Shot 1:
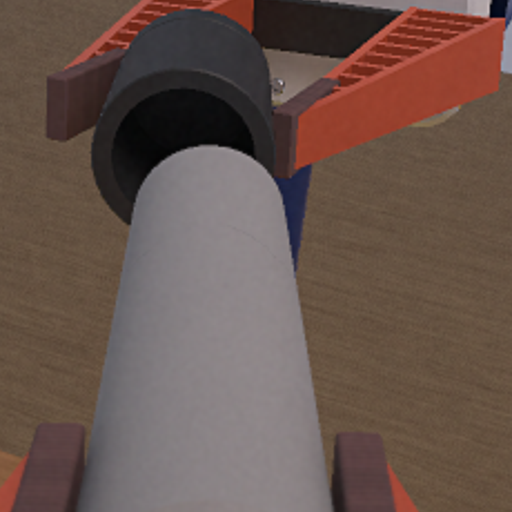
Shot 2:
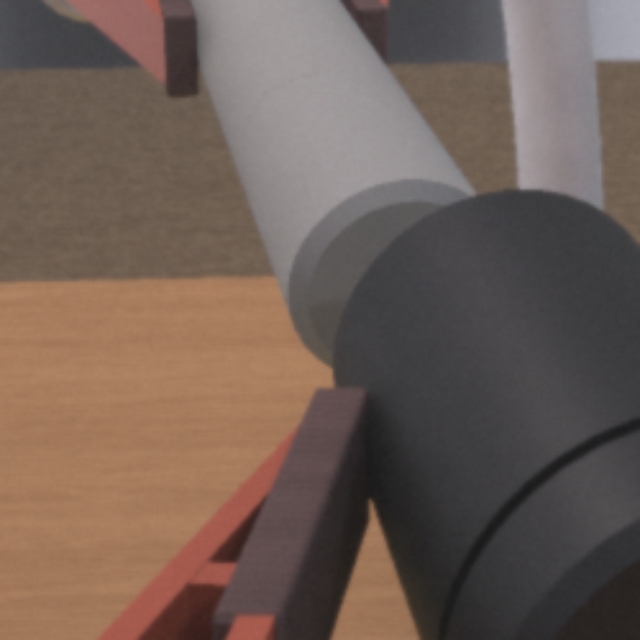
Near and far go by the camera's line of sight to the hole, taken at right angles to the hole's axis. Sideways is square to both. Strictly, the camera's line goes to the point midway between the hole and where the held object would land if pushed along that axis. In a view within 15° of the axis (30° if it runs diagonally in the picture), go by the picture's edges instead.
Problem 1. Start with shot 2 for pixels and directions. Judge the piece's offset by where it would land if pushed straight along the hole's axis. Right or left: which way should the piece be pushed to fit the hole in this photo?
It should be pushed to the right.
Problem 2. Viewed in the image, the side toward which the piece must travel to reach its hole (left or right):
Right
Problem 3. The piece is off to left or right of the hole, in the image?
Left
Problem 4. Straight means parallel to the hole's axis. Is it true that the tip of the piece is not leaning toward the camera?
Yes
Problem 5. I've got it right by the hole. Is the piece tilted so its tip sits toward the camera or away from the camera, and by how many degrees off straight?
Tip away from the camera, 2°
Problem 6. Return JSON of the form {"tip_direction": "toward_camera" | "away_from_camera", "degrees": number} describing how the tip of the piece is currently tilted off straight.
{"tip_direction": "away_from_camera", "degrees": 2}
